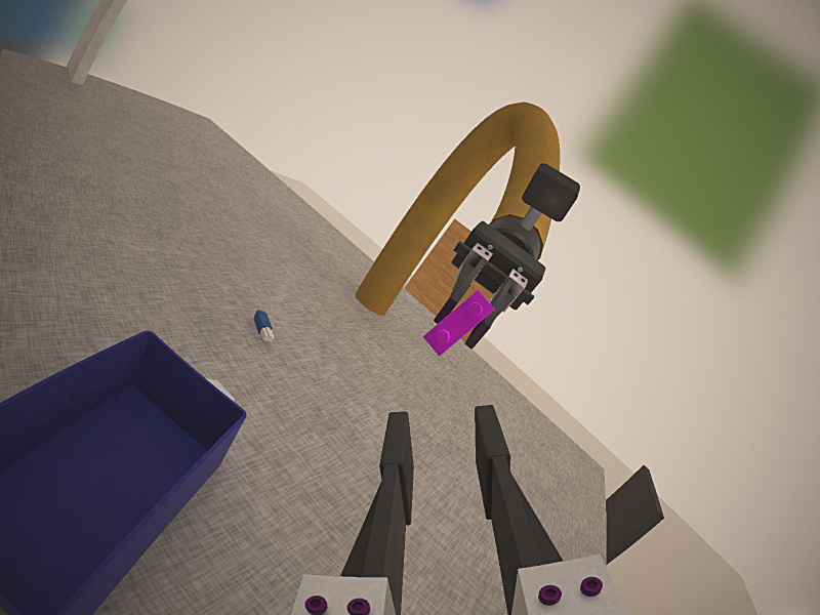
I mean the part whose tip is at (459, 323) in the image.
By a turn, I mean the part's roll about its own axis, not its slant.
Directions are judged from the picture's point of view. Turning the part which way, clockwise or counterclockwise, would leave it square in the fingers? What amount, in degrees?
counterclockwise, 13°

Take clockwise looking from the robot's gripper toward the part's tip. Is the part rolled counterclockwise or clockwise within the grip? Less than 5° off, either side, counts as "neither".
counterclockwise

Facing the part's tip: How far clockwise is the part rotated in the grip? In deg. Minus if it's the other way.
13

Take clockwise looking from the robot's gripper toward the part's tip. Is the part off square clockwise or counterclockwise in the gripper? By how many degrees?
counterclockwise, 13°
